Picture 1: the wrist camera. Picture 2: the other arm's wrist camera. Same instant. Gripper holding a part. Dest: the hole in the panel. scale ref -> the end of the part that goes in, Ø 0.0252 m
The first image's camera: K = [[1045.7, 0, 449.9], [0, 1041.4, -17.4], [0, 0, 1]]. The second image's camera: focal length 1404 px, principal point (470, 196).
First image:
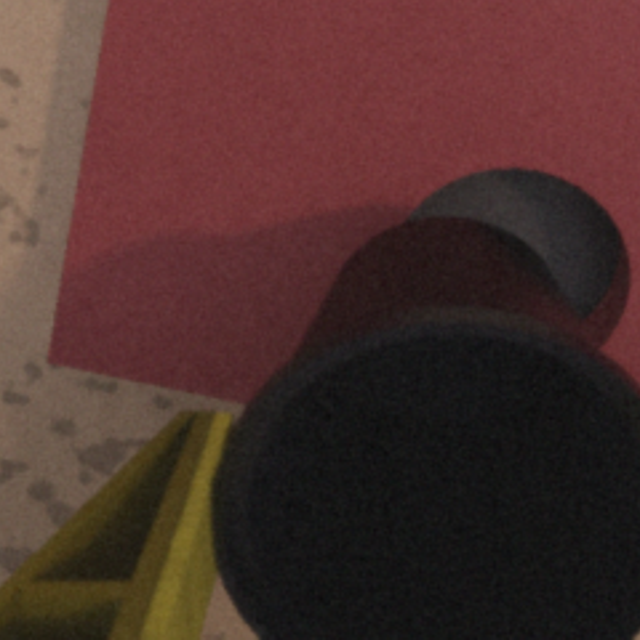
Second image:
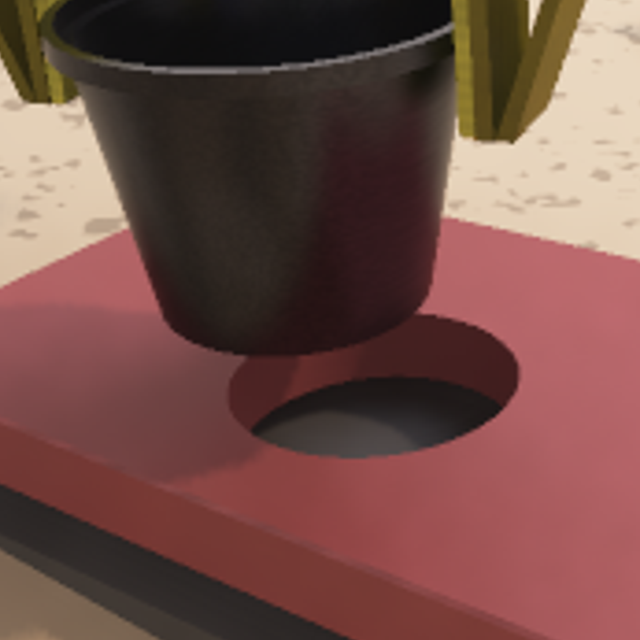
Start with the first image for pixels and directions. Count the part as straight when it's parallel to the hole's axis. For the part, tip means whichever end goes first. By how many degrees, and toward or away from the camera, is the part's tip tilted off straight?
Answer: 2 degrees, toward the camera.
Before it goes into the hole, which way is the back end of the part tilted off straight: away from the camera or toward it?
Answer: The back end is tilted 2° away from the camera.
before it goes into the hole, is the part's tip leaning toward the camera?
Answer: yes
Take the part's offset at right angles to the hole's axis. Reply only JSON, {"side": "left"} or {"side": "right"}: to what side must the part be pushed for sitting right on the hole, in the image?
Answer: {"side": "right"}
